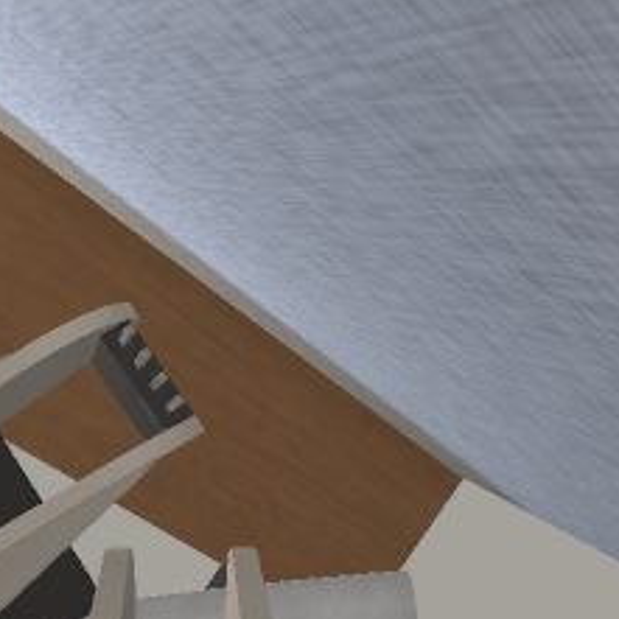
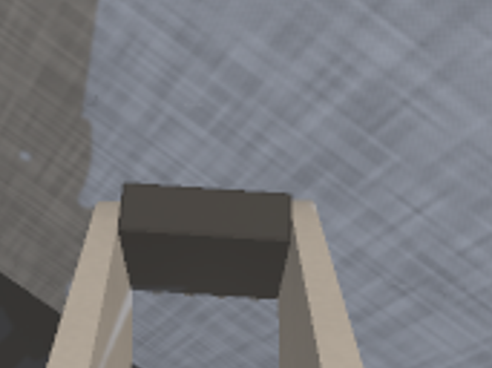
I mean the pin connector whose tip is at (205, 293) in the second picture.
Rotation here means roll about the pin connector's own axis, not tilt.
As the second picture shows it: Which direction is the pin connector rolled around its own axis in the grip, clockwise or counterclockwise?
clockwise
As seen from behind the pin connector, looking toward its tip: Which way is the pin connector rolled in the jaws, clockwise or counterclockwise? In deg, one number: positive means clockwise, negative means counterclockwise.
+4
